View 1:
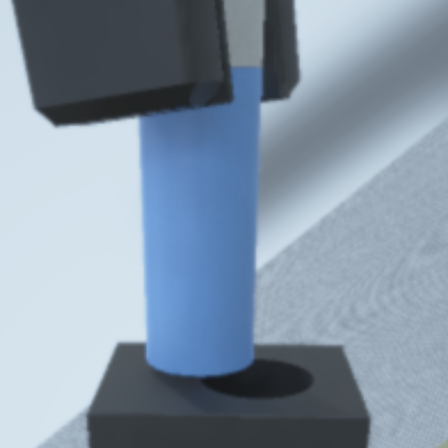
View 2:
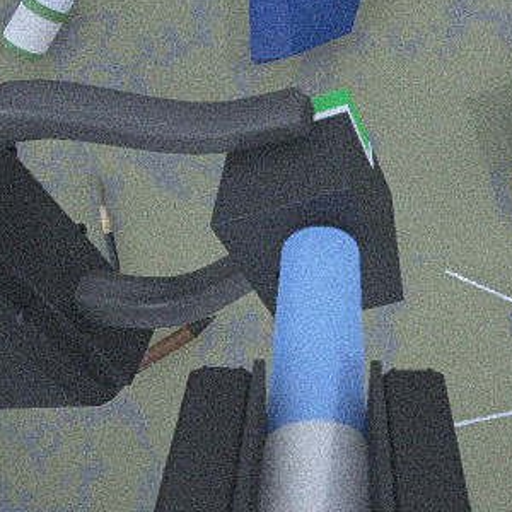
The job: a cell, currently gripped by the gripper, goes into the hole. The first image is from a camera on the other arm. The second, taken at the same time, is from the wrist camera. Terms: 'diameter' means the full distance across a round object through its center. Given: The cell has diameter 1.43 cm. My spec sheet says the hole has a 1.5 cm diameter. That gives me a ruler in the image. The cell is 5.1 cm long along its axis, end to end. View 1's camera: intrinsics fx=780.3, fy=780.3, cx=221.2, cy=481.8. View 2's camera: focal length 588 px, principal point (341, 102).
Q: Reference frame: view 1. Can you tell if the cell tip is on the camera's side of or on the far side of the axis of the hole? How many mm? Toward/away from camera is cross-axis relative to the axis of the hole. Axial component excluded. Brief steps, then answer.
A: View 1: leading end at (200, 360), hole at (257, 377)
View 2: leading end at (320, 252), hole at (314, 278)
Let g be the gap along the axis, d the offset away from view 1's camera, and s the offset to the right in view 1
s ≈ -7.6 mm
In view 1 it looks 2.1 mm out along the axis: 0.94 g + 0.34 d + 0.01 s = 2.1
In view 2 it looks 0.9 mm across the axis (right is positive): 0.92 d + 0.39 s = 0.9
Solving: g = 0.8 mm, d = 4.2 mm
So: 4.2 mm to the far side
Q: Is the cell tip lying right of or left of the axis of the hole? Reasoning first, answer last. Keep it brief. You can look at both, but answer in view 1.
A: Leading end at (200, 360), hole at (257, 377)
Gap along the axis ≈ 0.8 mm
Pushed straight in, it lands at (200, 366)
Its miss has a component of 57.1 px left
Scale that way ≈ 7.54 px/mm
Offset = 57.1 / 7.54 = 7.6 mm
So: Left
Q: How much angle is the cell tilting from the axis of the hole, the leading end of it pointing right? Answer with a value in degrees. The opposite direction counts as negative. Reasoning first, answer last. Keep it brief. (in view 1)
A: Leading end at (200, 360)
20 mm back along its center line: (199, 203)
If it were straight, that would be at (199, 203)
The difference has a component of 0.0 px left
At about 8.15 px/mm, that's 0.0 / 8.15 = 0.0 mm
Its back end leans asin(0.0 / 20) = 0° that way
So: 0
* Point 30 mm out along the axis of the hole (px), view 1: (265, 124)
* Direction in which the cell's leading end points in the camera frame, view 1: [-0.01, 0.88, 0.47]
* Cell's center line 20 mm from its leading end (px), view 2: (318, 349)
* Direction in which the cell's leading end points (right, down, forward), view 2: [-0.01, -0.56, 0.83]
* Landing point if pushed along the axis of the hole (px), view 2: (320, 248)
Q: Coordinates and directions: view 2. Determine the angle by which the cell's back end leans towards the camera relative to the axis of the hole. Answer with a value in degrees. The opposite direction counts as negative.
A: 0
